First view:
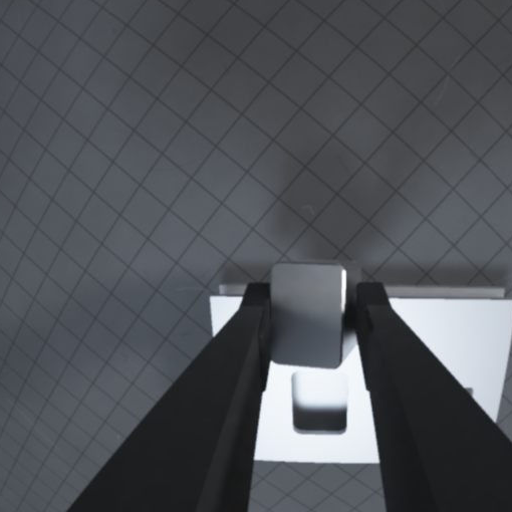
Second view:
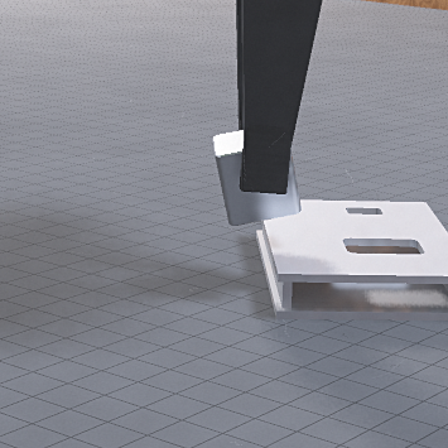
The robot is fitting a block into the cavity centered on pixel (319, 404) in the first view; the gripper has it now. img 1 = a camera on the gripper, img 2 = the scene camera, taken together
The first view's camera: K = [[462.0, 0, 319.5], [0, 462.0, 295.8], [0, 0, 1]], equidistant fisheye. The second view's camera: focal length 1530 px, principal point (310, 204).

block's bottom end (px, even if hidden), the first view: (329, 303)
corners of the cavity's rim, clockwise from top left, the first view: (290, 369), (348, 370), (346, 435), (292, 434)
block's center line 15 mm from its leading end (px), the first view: (317, 309)
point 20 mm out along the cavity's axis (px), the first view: (317, 438)
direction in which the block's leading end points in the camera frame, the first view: [0.23, -0.10, 0.97]
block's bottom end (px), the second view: (263, 209)
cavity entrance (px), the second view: (383, 246)
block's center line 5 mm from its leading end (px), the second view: (261, 196)
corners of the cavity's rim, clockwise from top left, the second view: (341, 238), (416, 239), (426, 254), (348, 253)
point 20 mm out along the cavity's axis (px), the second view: (386, 189)
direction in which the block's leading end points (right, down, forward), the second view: [0.16, 0.89, 0.44]
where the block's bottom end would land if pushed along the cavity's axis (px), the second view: (262, 241)
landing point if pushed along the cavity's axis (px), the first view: (330, 291)
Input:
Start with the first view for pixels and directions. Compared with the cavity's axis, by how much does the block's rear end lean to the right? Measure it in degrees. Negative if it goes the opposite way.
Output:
-12
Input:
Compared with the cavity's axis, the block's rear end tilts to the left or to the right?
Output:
left
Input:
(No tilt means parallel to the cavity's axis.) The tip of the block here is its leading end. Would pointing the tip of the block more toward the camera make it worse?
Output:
No
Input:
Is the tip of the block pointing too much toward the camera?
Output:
No
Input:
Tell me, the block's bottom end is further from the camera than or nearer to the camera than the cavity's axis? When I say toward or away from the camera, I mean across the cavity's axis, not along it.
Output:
nearer
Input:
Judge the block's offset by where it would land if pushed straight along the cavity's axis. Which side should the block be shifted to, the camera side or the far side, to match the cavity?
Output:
The far side, 41 mm.
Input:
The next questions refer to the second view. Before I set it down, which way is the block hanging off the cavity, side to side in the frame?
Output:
Left
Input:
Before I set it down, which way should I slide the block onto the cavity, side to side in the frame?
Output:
Right
